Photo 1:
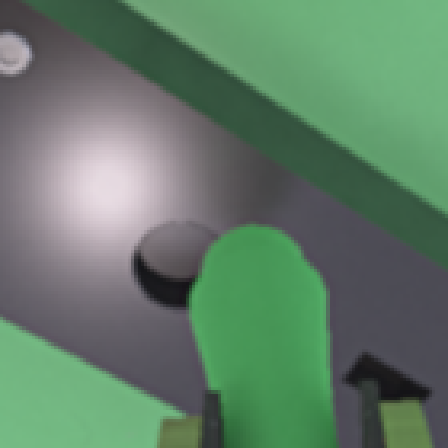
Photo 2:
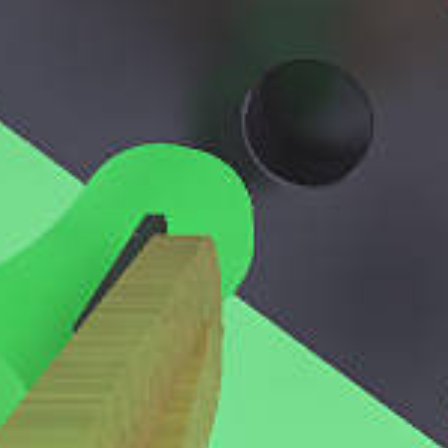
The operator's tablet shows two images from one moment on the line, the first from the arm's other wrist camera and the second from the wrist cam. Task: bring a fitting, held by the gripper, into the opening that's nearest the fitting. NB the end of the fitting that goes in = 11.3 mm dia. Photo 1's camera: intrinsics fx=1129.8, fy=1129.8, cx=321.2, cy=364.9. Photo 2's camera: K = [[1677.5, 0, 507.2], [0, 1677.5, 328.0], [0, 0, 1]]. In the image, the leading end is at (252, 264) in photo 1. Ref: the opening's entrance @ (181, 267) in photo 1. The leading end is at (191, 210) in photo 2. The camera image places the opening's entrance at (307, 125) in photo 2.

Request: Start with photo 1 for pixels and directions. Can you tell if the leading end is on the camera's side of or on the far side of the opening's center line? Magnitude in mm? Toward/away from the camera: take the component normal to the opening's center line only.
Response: Camera's side, 5 mm
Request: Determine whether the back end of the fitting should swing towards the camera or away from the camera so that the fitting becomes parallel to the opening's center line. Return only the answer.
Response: Towards
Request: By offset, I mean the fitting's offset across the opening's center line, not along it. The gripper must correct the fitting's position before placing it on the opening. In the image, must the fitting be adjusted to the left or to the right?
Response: To the left
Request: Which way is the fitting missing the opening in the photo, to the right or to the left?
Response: It's missing it to the right.
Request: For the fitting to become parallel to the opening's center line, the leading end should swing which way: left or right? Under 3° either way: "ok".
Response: ok
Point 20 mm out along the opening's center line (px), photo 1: (180, 347)
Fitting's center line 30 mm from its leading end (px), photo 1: (277, 429)
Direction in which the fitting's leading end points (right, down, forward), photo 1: [-0.12, -0.57, 0.82]
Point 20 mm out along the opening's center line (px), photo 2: (271, 183)
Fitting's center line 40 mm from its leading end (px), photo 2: (43, 335)
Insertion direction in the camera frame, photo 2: [0.03, -0.34, 0.94]
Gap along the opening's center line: 11 mm
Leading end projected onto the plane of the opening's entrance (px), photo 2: (217, 176)
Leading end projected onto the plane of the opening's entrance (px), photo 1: (247, 224)
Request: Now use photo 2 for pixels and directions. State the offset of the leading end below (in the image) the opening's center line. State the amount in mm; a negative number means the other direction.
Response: 5
